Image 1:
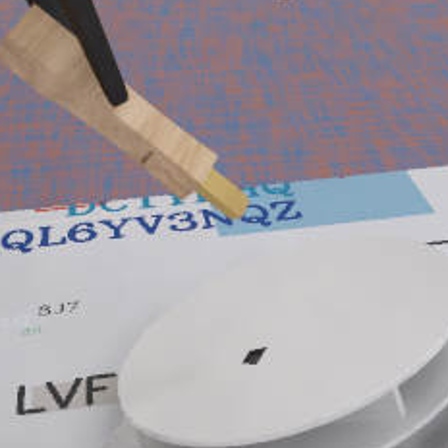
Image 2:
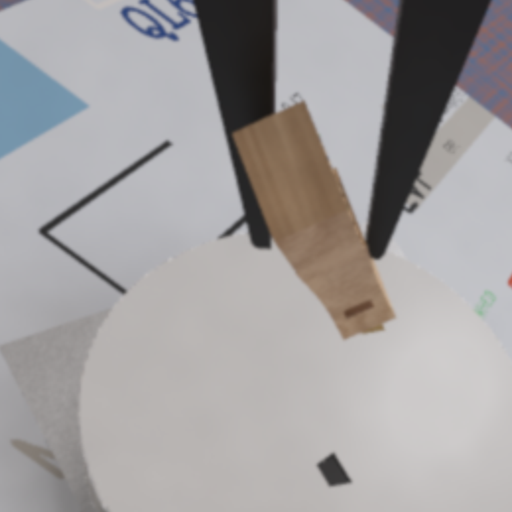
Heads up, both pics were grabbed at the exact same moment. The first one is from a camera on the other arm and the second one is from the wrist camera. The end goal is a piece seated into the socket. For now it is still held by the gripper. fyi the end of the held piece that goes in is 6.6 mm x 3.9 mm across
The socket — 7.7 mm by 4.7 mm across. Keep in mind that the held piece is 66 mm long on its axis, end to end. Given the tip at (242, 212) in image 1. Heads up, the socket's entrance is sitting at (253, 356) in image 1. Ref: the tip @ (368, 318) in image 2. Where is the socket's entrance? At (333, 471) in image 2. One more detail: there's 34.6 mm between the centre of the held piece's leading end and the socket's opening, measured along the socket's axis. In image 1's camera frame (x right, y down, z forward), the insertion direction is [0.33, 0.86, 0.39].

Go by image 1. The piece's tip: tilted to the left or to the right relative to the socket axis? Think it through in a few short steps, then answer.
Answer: Tip at (242, 212)
50 mm back along its center line: (72, 76)
If it were straight, that would be at (165, 9)
The difference has a component of 112.2 px to the left
At about 4.52 px/mm, that's 112.2 / 4.52 = 24.8 mm
Its rear end leans asin(24.8 / 50) = 30° that way, so its tip points to the right
So: Right

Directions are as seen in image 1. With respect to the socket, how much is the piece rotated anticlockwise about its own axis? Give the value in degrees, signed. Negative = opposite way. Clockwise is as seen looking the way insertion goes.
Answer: -9

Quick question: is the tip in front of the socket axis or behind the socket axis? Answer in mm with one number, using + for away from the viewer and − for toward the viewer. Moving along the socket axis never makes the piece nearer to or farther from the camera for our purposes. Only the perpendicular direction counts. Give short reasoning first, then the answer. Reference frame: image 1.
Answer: Image 1: tip at (242, 212), socket at (253, 356)
Image 2: tip at (368, 318), socket at (333, 471)
Let g be the gap along the axis, d the offset away from image 1's camera, and s the offset to the right in image 1
s ≈ 10.2 mm
In image 1 it looks 32.7 mm out along the axis: 0.88 g + 0.48 d - 0.01 s = 32.7
In image 2 it looks -3.0 mm across the axis (right is positive): -0.98 d + 0.19 s = -3.0
Solving: g = 34.5 mm, d = 5.0 mm
So: 5.0

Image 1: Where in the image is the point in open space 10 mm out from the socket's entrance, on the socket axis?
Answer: (240, 322)

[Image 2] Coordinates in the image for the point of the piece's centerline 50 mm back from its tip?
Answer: (316, 222)

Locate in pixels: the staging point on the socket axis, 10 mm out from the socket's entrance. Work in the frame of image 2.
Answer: (341, 446)

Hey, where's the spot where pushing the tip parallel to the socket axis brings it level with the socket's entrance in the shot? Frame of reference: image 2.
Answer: (334, 422)

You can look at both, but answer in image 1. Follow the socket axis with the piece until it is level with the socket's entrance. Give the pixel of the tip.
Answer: (287, 332)

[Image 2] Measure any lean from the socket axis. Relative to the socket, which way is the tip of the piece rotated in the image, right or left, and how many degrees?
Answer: Right, 11 degrees

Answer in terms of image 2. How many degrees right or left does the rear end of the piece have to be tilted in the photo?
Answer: 11° right.
